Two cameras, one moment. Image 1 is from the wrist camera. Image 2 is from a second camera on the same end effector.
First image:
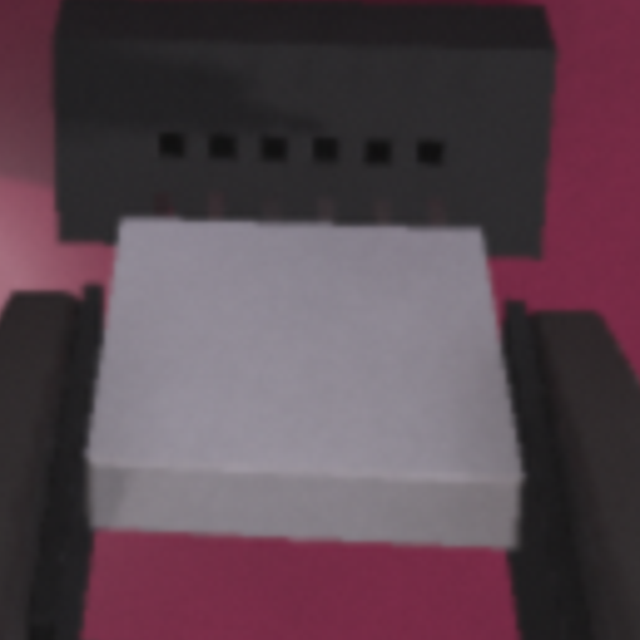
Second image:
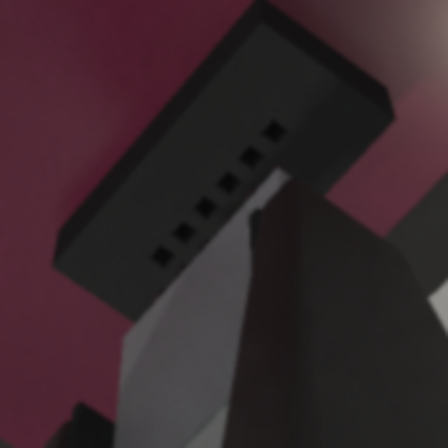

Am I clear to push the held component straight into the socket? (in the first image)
Yes. It's lined up and straight, so slide it straight in.
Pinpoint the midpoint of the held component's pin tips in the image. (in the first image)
(298, 202)
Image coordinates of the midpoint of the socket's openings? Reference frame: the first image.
(298, 150)
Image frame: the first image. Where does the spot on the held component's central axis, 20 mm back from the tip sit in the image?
(300, 378)
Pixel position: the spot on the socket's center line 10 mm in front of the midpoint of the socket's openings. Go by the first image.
(299, 224)
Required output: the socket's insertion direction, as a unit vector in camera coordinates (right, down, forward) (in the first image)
[0.11, -0.37, 0.92]
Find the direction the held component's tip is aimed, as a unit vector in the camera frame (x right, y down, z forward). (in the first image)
[0.11, -0.37, 0.92]
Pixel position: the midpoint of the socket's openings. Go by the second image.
(217, 195)
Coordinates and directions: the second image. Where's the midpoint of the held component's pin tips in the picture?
(218, 231)
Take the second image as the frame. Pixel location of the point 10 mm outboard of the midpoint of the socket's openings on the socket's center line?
(218, 248)
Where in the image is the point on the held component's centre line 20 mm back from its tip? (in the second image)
(219, 356)
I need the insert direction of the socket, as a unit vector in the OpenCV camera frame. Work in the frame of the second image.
[0.11, -0.37, 0.92]
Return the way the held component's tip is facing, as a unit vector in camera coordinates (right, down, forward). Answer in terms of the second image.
[0.11, -0.37, 0.92]
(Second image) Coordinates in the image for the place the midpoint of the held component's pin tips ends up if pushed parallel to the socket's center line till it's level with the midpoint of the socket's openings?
(217, 194)
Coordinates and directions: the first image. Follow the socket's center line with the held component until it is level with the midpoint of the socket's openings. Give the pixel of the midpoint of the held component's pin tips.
(297, 151)
